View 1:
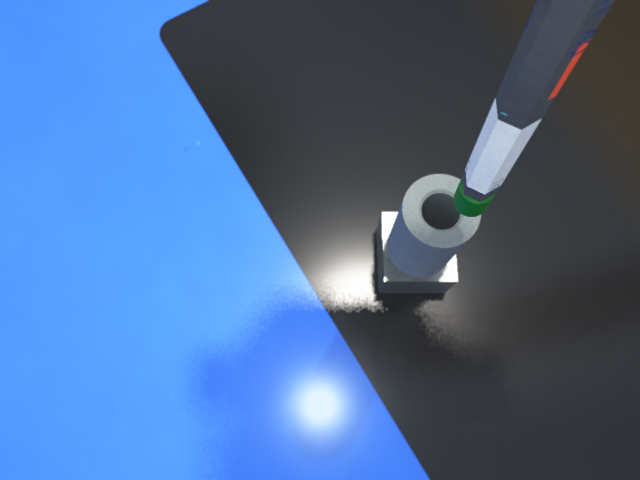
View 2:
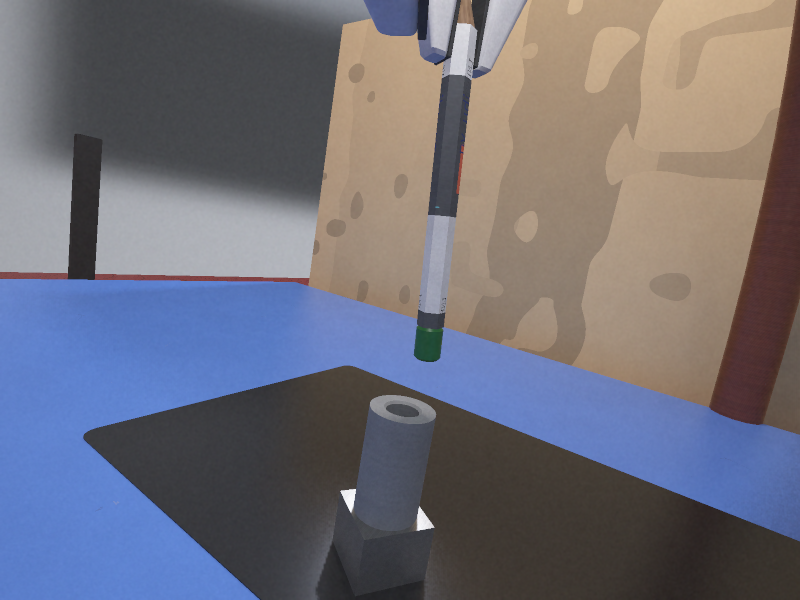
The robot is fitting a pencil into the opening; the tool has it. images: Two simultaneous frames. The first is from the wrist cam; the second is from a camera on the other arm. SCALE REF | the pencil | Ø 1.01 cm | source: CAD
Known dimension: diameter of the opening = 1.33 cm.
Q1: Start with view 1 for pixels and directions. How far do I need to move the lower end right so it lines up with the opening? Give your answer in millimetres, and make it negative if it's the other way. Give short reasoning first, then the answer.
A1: Lower end at (469, 202), opening at (441, 210)
Gap along the axis ≈ 22.7 mm
Pushed straight in, it lands at (452, 226)
Its miss has a component of 9.6 px right
Scale that way ≈ 2.97 px/mm
Offset = 9.6 / 2.97 = 3.2 mm
Answer: -3.2
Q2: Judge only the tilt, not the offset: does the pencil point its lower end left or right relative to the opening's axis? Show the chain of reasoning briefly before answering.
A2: Lower end at (469, 202)
50 mm back along its center line: (514, 115)
If it were straight, that would be at (532, 117)
The difference has a component of 17.6 px left
At about 4.78 px/mm, that's 17.6 / 4.78 = 3.7 mm
Its tail end leans asin(3.7 / 50) = 4° that way, so its lower end points right
Answer: Right
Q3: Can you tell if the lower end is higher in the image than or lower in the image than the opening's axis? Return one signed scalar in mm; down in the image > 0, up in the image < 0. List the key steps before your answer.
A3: Lower end at (469, 202), opening at (441, 210)
Gap along the axis ≈ 22.7 mm
Pushed straight in, it lands at (452, 226)
Its miss has a component of 15.9 px down in the image
Scale that way ≈ 2.82 px/mm
Offset = 15.9 / 2.82 = 5.6 mm
Answer: +5.6
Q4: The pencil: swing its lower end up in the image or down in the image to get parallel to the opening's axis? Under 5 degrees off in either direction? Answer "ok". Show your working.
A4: Lower end at (469, 202)
50 mm back along its center line: (514, 115)
If it were straight, that would be at (532, 117)
The difference has a component of 2.0 px up in the image
At about 4.31 px/mm, that's 2.0 / 4.31 = 0.5 mm
Its tail end leans asin(0.5 / 50) = 1° that way, so its lower end points down in the image
Answer: ok
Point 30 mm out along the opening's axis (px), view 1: (463, 174)
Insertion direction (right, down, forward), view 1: [0.00, 0.29, 0.96]
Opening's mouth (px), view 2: (403, 408)
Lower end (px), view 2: (426, 358)
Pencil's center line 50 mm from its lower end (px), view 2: (441, 225)
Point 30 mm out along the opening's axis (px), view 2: (415, 335)
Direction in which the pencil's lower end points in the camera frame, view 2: [-0.09, 0.98, 0.17]
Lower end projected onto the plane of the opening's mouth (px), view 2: (416, 414)
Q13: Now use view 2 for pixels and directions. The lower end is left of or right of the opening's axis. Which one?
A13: Right
